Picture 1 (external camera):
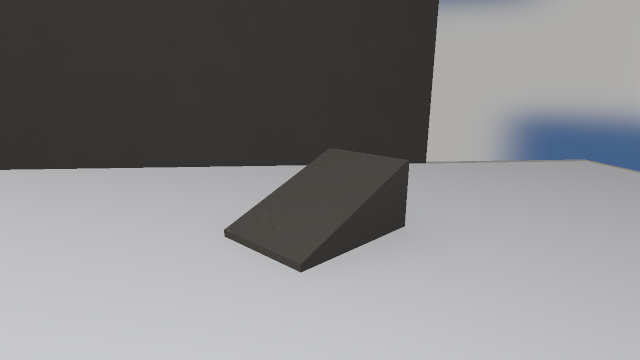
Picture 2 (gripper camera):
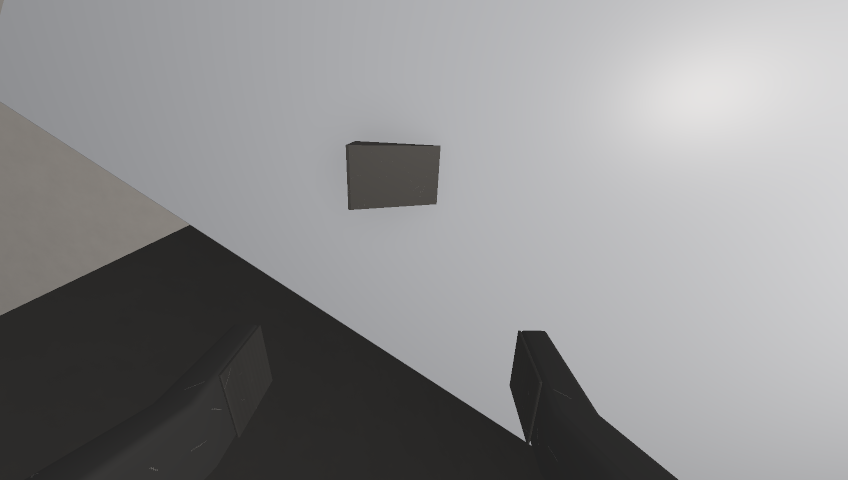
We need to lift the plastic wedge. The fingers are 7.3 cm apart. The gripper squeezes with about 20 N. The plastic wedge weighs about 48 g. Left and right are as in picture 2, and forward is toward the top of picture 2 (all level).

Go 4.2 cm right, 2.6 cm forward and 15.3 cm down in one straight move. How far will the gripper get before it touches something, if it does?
All the way
